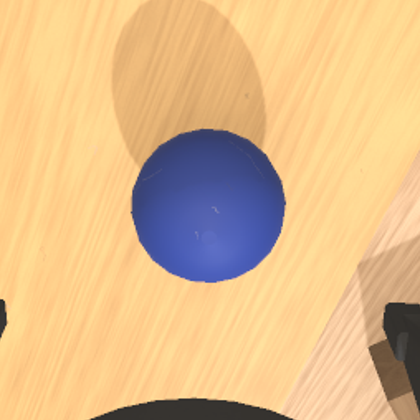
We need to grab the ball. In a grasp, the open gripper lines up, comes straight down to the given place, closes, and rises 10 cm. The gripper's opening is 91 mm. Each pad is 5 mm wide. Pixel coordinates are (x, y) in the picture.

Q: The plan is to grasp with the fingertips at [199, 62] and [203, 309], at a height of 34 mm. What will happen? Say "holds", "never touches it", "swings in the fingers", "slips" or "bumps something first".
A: holds
